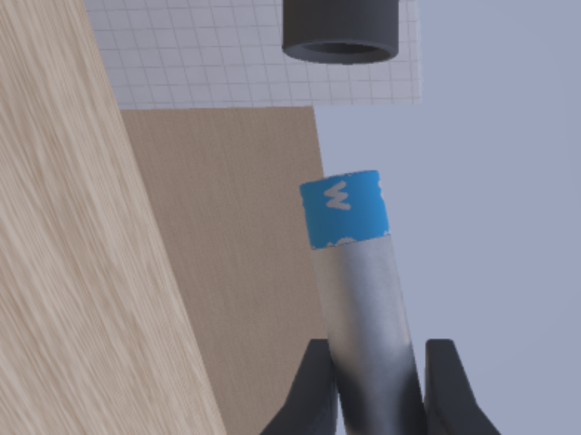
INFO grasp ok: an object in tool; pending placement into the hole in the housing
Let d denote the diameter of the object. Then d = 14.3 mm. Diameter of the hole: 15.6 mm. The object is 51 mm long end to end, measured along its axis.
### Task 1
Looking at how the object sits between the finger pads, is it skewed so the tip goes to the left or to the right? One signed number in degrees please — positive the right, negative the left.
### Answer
-12

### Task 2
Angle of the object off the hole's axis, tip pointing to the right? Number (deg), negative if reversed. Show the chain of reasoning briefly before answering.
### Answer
Tip at (338, 177)
30 mm back along its center line: (370, 344)
If it were straight, that would be at (336, 347)
The difference has a component of 34.0 px to the right
At about 5.72 px/mm, that's 34.0 / 5.72 = 5.9 mm
Its rear end leans asin(5.9 / 30) = 11° that way, so its tip points to the left
=> -11

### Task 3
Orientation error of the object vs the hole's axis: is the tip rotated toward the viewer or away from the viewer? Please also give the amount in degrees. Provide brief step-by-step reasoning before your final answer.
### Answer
If it were straight, the object would be seen about 87° from end-on
It's seen about 86° from end-on
Its rear end leans 87 - 86 = 1° toward the viewer, so its tip points away from the viewer
=> 1° away

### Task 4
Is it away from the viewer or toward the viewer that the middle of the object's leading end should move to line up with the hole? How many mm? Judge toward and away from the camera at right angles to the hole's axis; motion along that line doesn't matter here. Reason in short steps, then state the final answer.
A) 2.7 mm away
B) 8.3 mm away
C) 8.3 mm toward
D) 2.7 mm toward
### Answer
Tip at (338, 177), hole at (340, 54)
Gap along the axis ≈ 23.6 mm
Pushed straight in, it lands at (340, 44)
Its miss has a component of 9.6 px toward the viewer
Scale that way ≈ 1.15 px/mm
Offset = 9.6 / 1.15 = 8.3 mm
=> B

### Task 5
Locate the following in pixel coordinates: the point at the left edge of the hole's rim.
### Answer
(298, 52)

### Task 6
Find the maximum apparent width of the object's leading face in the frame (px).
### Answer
81

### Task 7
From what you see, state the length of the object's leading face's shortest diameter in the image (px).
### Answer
5

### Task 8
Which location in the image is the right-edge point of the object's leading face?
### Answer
(378, 169)

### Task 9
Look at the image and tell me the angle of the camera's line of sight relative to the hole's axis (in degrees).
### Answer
78

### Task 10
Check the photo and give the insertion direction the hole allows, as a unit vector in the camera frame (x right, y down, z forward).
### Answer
[0.01, -1.00, 0.03]
